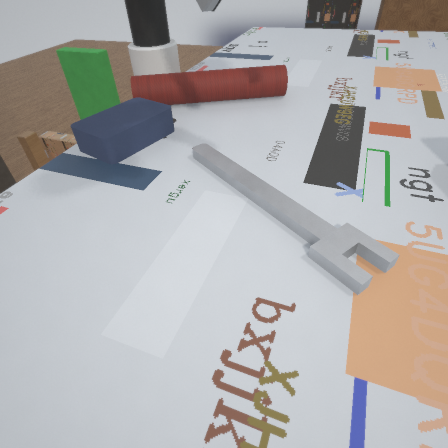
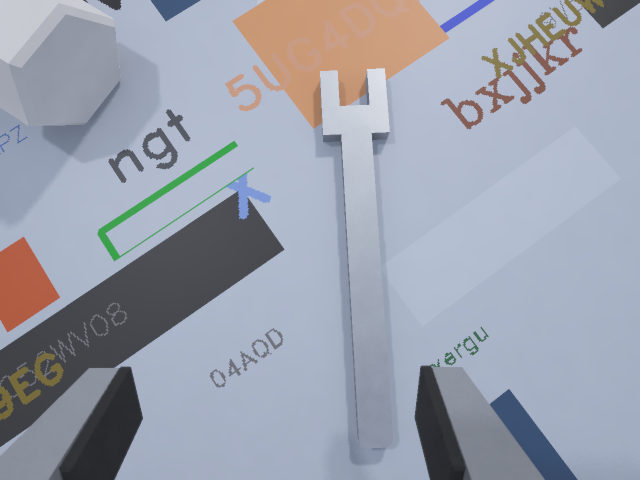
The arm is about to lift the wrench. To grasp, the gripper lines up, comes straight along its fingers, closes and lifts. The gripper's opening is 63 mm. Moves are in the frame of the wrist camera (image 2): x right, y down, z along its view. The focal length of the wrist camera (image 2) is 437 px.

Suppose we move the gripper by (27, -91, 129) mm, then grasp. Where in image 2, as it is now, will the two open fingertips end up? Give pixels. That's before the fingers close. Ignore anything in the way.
(293, 130) and (414, 130)

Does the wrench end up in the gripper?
Yes.

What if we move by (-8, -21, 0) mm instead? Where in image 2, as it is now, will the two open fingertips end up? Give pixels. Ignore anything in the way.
(103, 298) and (382, 297)

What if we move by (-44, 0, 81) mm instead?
(112, 323) and (265, 322)

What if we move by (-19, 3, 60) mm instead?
(154, 343) and (327, 343)

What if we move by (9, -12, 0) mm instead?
(178, 338) and (457, 338)

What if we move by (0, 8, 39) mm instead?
(188, 373) and (387, 373)

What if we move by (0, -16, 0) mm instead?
(138, 319) and (416, 319)
